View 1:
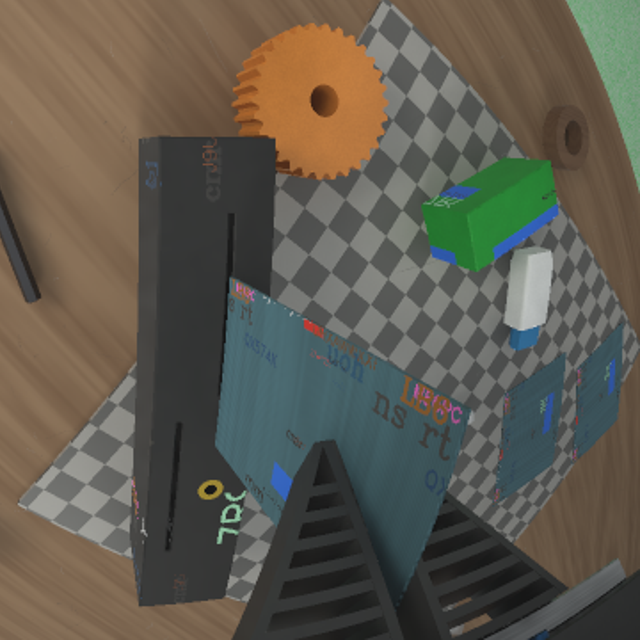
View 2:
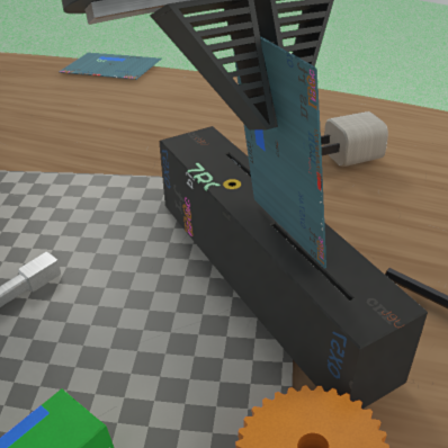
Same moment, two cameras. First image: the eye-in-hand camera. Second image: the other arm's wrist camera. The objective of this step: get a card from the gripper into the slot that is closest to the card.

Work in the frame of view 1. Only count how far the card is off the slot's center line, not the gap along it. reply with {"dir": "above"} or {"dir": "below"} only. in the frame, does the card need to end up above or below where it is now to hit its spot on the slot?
{"dir": "above"}

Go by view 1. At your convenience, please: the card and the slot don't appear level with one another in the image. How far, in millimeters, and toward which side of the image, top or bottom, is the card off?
Toward the bottom, 16.8 mm

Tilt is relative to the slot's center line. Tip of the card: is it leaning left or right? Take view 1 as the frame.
Left.

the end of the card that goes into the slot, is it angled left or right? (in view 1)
left
